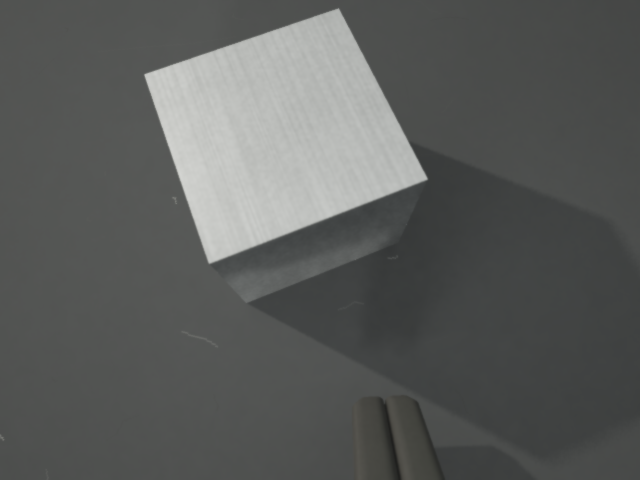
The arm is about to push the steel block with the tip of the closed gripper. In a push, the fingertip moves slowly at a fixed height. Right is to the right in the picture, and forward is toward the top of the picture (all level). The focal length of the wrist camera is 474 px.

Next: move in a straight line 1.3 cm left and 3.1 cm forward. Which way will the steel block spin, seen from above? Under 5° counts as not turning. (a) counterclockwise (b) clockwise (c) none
c

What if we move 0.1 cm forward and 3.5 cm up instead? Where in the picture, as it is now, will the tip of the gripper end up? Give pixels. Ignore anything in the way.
[418, 405]

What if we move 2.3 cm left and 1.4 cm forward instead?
[261, 327]
